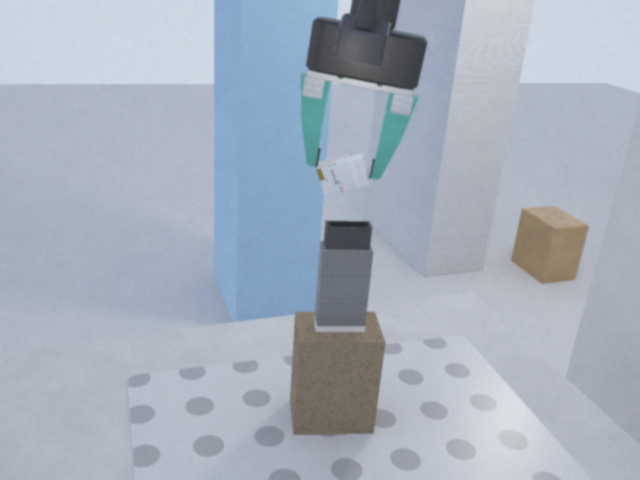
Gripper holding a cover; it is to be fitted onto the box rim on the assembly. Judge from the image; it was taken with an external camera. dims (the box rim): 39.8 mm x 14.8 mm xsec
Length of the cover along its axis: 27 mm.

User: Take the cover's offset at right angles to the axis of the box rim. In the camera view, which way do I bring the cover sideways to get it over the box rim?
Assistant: To the right
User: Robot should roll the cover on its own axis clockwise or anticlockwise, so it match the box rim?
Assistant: anticlockwise
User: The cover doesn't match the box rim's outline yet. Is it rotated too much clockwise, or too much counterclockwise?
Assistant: It's rotated too much clockwise.
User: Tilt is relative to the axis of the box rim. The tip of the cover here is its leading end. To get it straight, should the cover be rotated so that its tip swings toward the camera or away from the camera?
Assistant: Toward the camera
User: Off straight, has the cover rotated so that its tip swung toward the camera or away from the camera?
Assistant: Away from the camera
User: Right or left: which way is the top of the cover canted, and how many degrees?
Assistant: Left, 21.2 degrees
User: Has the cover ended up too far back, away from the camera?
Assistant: Yes
